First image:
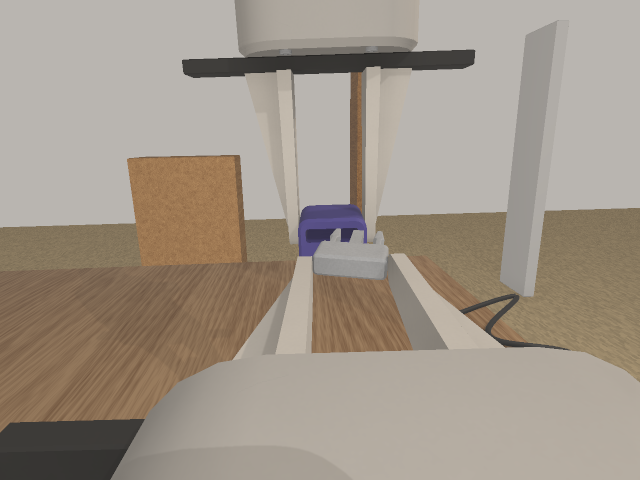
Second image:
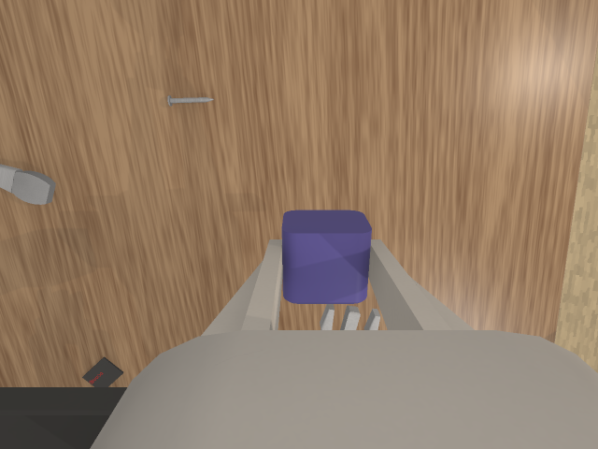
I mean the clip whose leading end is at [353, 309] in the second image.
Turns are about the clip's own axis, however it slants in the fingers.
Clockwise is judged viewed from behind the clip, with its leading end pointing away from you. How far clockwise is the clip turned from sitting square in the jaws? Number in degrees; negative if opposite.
+2

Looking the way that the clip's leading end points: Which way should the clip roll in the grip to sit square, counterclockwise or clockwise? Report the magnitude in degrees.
counterclockwise, 2°
